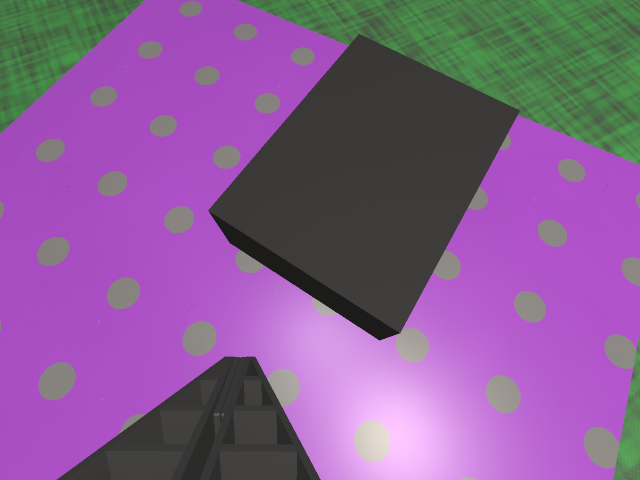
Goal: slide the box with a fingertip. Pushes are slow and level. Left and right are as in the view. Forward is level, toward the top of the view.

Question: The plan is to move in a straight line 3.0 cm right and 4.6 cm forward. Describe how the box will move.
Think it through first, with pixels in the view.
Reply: The push goes from (240, 371) to (316, 261).
In the view, it goes mostly up.
The center of mass is at (368, 179). Projected to the push's height, it's at (366, 186).
The push's line passes through the center of mass.
Pushing up, through the center of mass, slides it with almost no turn.
Answer: It slides along with almost no turn.

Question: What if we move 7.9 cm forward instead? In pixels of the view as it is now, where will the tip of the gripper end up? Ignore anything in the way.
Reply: (254, 195)
